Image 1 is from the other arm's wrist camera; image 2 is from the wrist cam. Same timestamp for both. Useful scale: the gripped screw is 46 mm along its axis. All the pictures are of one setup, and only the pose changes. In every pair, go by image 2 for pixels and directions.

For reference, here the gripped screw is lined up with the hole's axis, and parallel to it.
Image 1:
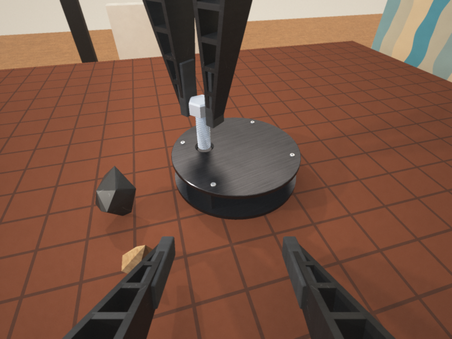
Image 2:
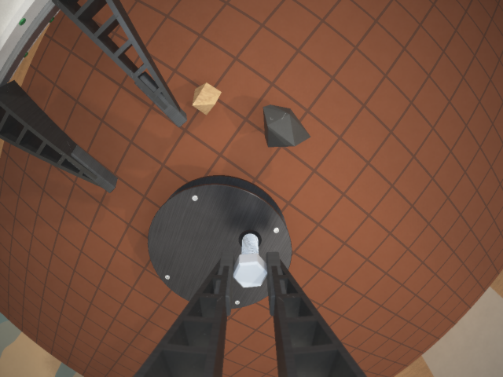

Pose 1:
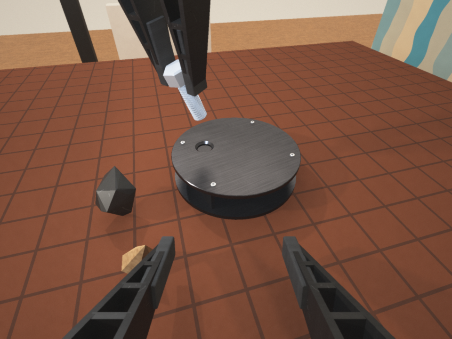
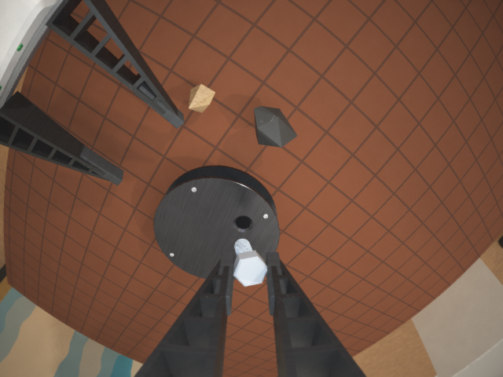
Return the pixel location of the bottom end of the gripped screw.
[242, 245]
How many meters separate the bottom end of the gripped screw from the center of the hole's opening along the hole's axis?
0.0318 m

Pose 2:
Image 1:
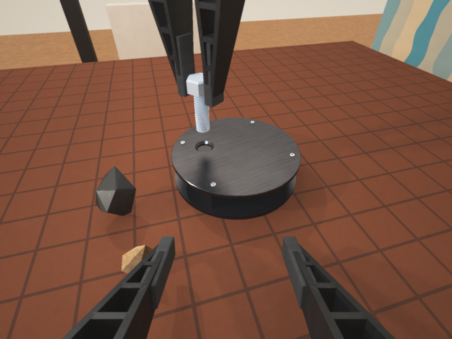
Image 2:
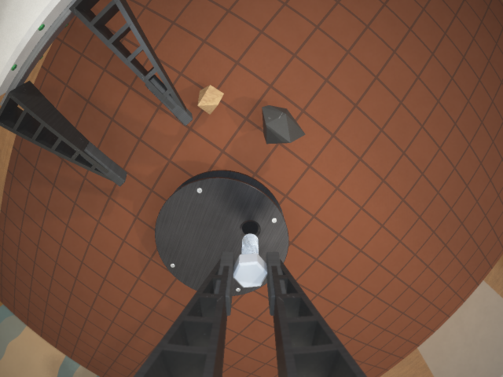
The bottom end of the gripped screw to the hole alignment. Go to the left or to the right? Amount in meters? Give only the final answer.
0.0001 m left
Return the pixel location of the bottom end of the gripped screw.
[250, 240]
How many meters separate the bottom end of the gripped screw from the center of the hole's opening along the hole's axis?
0.0181 m

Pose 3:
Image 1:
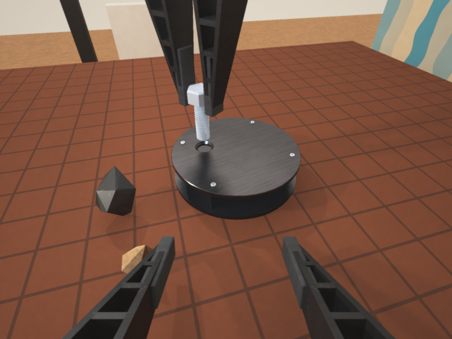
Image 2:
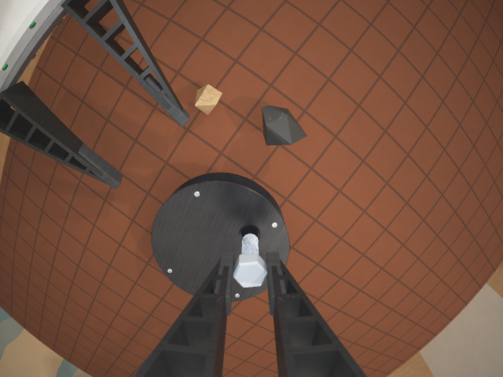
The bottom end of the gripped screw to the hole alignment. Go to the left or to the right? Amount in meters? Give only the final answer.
0.0004 m left
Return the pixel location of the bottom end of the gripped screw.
[250, 240]
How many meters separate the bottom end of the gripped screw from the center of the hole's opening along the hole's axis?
0.0099 m

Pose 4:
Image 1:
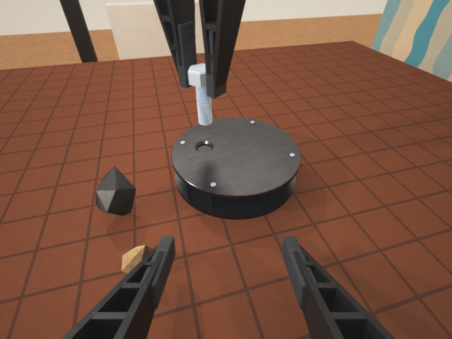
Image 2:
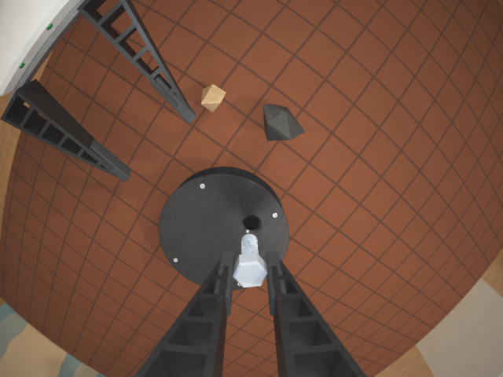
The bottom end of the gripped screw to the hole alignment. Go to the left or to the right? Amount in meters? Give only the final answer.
0.0017 m right
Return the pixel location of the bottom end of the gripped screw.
[249, 240]
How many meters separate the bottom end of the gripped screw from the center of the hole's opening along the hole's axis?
0.0251 m

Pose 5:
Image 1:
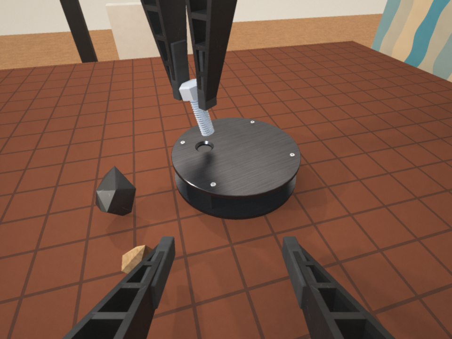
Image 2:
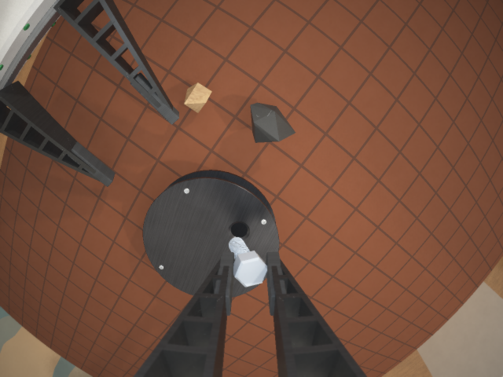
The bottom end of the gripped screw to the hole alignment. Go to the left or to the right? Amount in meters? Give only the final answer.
0.0012 m right
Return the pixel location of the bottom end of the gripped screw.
[236, 244]
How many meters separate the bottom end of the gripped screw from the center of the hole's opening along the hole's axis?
0.0130 m
